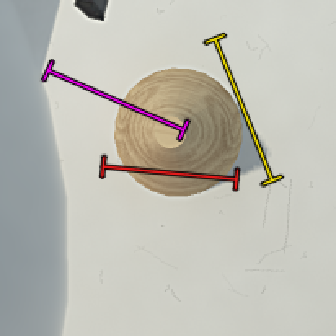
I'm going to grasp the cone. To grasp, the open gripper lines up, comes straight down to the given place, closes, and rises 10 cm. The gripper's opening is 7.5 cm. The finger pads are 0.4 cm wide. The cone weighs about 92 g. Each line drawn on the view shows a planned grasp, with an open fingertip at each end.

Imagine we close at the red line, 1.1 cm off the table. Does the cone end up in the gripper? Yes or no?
No
